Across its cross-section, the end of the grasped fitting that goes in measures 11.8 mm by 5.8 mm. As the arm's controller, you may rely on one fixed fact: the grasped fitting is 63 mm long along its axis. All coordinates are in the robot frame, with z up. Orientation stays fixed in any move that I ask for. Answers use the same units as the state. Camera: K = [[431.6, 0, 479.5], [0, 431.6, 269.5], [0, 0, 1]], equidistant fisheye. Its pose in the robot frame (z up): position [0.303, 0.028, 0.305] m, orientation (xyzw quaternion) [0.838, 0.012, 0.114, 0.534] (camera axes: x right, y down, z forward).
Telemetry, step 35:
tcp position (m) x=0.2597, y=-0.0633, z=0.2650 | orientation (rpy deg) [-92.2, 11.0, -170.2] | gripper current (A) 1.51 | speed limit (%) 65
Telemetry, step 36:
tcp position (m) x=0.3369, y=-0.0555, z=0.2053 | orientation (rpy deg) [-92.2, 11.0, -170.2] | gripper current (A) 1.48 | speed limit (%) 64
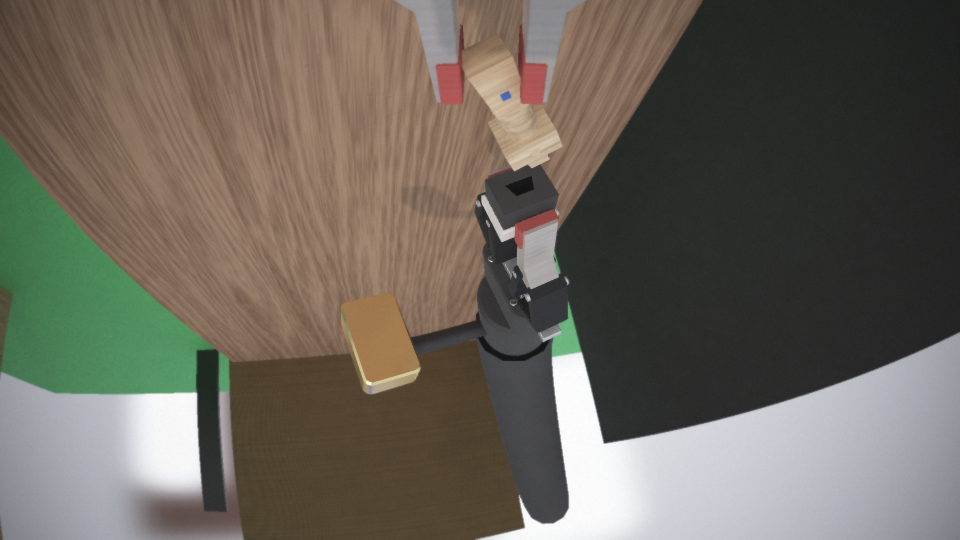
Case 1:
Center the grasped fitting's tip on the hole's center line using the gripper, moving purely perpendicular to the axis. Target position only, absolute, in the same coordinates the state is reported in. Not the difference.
x=0.3334, y=-0.0559, z=0.1998
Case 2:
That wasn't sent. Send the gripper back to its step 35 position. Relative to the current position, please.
x=-0.0772, y=-0.0078, z=0.0597
